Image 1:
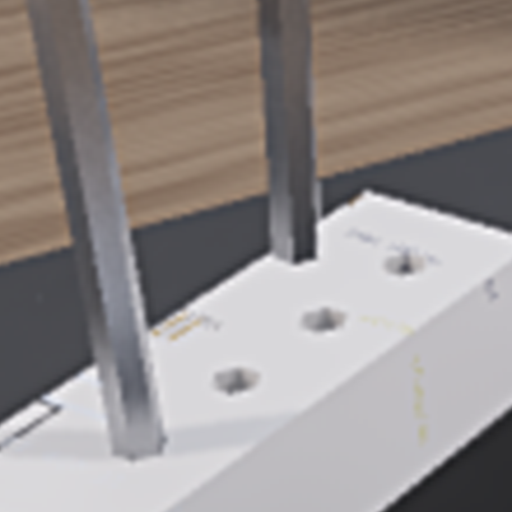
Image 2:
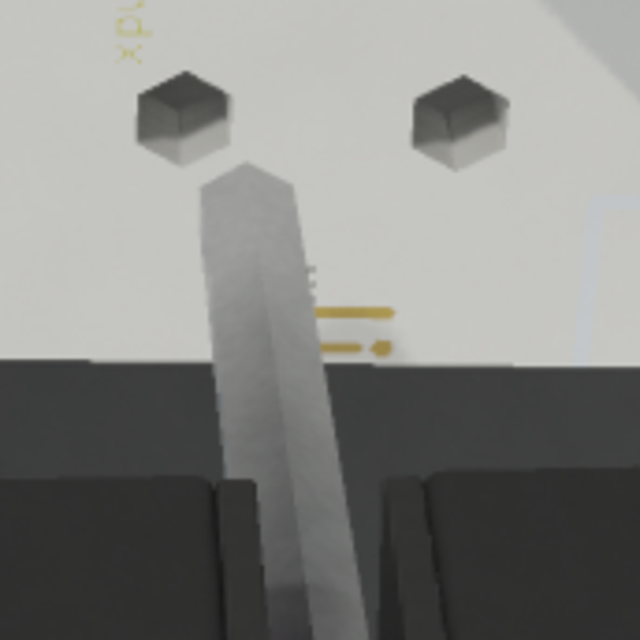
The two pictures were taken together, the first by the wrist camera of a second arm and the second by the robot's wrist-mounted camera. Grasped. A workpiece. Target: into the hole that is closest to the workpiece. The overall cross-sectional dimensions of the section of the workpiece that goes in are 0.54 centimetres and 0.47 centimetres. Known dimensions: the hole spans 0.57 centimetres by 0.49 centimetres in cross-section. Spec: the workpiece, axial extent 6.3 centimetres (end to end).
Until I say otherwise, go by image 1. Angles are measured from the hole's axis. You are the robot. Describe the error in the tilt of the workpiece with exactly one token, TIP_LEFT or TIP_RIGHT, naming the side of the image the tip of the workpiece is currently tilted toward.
TIP_LEFT

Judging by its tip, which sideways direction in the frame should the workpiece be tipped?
Right

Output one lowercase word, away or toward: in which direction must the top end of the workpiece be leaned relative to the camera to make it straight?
away

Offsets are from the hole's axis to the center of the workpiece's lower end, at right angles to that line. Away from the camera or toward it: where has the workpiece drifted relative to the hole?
Toward it

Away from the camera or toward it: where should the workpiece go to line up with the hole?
Away from it

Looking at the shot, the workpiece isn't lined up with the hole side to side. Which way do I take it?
Right

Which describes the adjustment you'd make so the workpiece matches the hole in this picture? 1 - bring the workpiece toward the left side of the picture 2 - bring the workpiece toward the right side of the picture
2

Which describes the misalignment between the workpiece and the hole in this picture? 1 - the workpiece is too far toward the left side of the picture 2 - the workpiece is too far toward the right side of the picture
1
